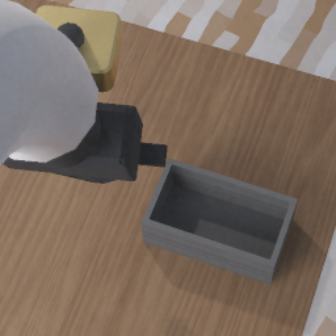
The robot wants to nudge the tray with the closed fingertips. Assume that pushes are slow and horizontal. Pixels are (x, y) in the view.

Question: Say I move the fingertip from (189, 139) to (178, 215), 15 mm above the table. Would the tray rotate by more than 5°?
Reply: Yes.
